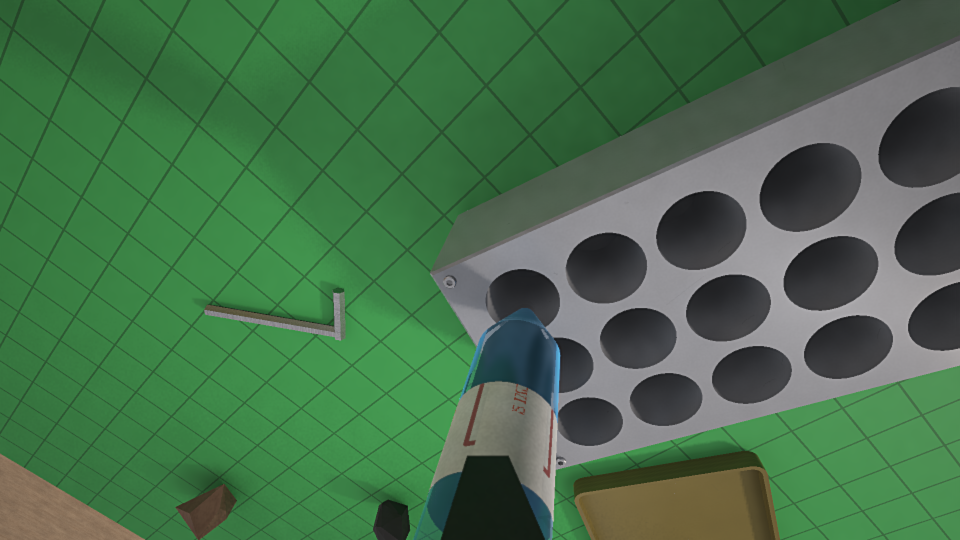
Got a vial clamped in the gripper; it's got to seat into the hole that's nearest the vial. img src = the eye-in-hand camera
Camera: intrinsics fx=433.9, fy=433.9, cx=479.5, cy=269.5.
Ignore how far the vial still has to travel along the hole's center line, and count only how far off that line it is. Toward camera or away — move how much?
4.4 mm toward the camera.
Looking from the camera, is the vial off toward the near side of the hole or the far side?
Far side
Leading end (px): (525, 315)
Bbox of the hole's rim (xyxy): [485, 269, 560, 333]
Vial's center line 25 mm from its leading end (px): (517, 359)
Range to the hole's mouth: 15.4 cm
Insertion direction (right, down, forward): [0.12, -0.44, 0.89]
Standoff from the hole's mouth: 0.15 cm
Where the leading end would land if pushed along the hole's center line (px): (525, 313)
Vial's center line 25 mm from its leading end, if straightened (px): (523, 359)
